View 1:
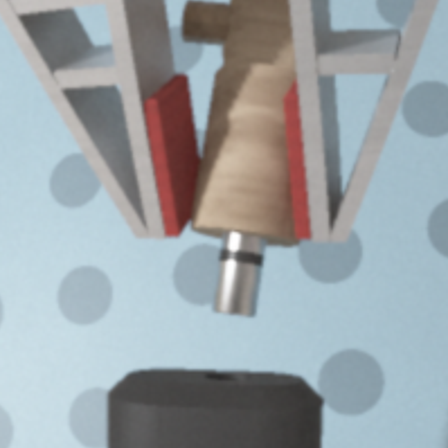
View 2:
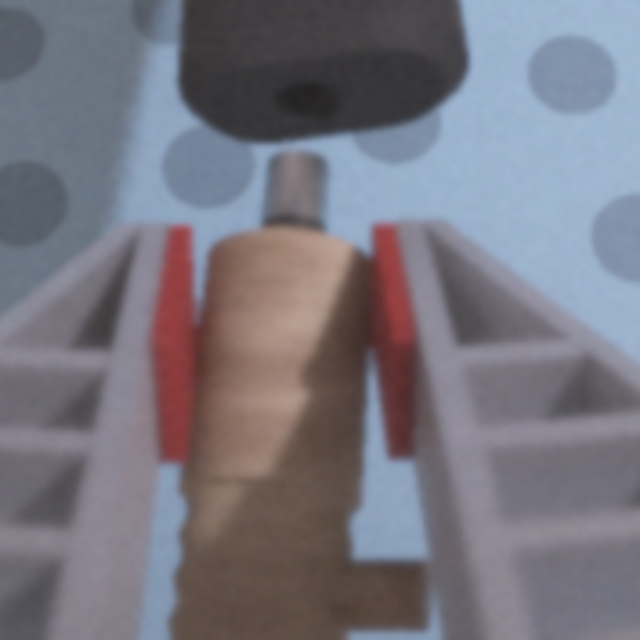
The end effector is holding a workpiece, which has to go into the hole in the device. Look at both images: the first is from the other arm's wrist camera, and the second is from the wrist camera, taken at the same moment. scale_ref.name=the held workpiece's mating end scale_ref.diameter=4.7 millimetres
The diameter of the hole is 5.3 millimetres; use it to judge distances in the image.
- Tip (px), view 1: [233, 314]
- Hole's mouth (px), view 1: [228, 376]
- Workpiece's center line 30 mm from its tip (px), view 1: [273, 42]
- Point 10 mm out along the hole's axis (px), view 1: [230, 282]
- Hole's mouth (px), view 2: [306, 103]
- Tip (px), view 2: [299, 164]
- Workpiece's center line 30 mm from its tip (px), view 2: [263, 570]
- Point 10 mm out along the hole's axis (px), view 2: [310, 210]
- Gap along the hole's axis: 0.67 cm
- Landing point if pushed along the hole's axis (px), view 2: [297, 93]
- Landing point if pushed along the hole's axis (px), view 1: [231, 378]
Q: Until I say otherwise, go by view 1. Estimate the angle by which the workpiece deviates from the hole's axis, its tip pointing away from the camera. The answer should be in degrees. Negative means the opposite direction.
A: -5
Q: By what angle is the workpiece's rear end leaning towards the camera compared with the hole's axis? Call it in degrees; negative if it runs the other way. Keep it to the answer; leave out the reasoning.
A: -5
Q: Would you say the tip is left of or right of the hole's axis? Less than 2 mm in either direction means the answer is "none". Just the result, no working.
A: none
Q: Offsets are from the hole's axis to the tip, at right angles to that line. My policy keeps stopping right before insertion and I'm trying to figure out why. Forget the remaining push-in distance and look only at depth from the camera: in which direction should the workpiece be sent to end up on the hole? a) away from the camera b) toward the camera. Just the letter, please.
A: a
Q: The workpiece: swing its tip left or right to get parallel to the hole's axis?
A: Right
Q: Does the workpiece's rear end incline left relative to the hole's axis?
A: No
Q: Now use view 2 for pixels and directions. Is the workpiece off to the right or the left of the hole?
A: It's off to the left.
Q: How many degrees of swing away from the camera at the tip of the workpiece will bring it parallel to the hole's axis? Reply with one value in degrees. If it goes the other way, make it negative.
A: +6
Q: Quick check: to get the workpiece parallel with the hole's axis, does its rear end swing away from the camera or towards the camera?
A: Towards
